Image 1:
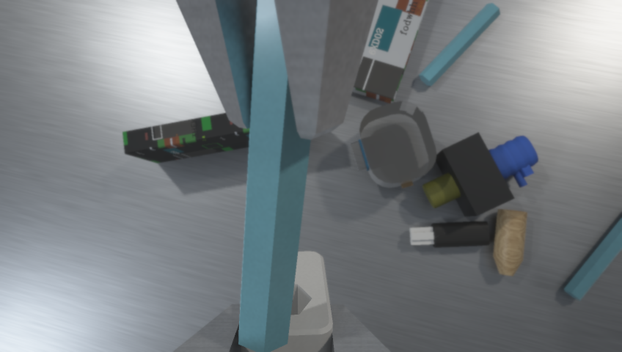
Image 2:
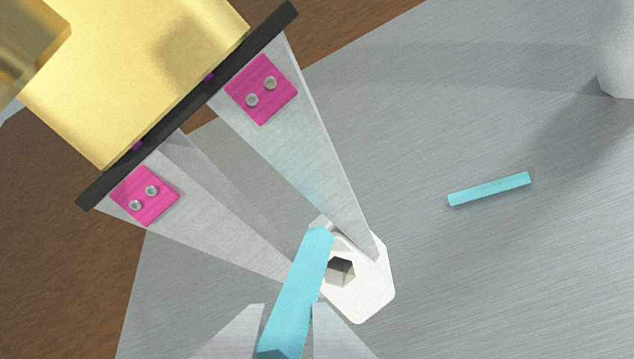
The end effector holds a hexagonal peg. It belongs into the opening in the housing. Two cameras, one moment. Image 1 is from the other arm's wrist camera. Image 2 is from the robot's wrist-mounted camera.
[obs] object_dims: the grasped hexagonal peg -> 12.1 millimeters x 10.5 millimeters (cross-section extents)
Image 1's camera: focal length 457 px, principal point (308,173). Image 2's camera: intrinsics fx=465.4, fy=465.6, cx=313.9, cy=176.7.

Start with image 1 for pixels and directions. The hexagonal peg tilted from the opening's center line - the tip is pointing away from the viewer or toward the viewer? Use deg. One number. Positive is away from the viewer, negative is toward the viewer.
2.3

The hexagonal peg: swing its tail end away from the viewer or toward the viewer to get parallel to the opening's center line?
away

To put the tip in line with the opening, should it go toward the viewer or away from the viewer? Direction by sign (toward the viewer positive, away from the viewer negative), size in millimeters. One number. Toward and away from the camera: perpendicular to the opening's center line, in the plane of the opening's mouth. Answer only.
-15.4

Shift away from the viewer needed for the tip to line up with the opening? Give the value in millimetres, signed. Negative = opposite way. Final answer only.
15.4
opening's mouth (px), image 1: (284,299)
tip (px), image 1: (262,333)
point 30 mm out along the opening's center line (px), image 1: (283,192)
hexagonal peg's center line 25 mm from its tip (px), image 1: (270,237)
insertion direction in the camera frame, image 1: [-0.01, 0.92, 0.38]
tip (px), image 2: (319,239)
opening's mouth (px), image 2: (338,272)
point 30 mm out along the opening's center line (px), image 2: (337,314)
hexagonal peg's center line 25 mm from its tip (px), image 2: (307,272)
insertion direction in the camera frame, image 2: [0.07, -0.27, 0.96]
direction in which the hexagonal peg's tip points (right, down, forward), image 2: [0.16, -0.30, 0.94]
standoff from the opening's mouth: 2.9 mm
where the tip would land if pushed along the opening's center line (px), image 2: (319,236)
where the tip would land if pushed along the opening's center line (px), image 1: (263,344)

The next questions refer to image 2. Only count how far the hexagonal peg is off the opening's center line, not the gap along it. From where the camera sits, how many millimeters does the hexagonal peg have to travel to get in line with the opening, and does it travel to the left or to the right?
8.3 mm, to the right

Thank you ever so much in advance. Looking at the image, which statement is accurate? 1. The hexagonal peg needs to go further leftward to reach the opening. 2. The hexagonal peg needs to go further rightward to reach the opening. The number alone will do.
2
